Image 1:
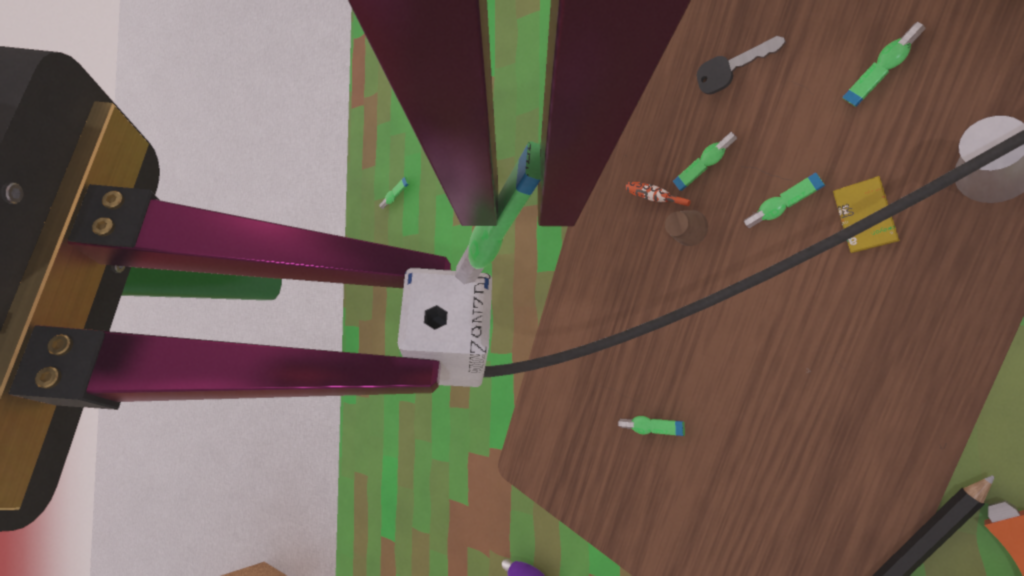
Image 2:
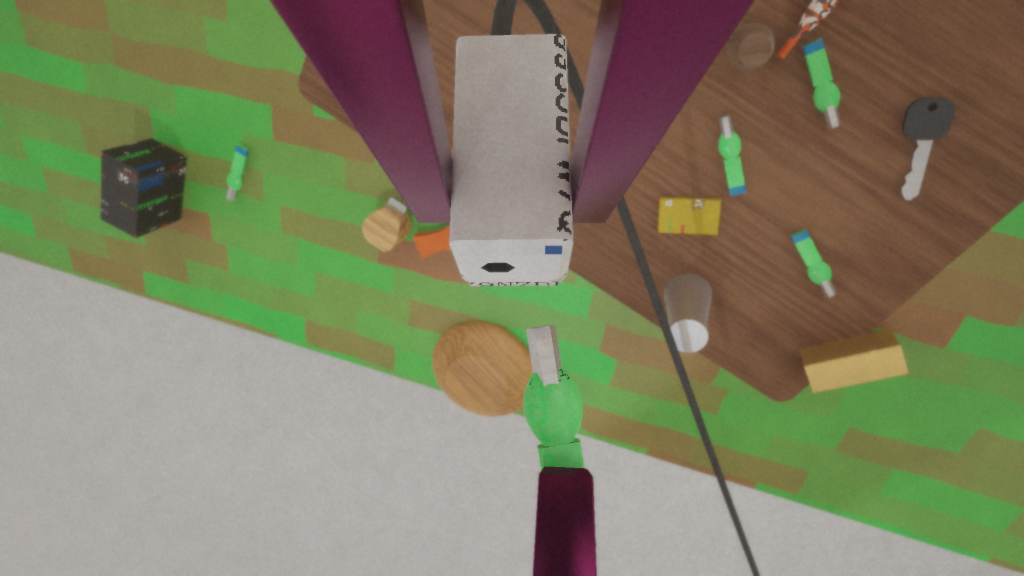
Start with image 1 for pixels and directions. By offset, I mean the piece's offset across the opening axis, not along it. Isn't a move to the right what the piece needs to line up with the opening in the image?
No
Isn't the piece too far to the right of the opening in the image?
Yes
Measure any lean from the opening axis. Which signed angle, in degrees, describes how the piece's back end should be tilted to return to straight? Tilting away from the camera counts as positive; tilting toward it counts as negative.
-7°
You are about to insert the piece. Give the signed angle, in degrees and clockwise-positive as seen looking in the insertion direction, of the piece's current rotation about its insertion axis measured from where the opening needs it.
+5°
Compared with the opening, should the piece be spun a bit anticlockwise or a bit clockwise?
anticlockwise
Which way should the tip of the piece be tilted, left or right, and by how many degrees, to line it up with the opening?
Right, 16 degrees
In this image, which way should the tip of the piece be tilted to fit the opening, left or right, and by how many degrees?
Right, 16 degrees
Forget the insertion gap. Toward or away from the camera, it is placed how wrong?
Too far away from the camera
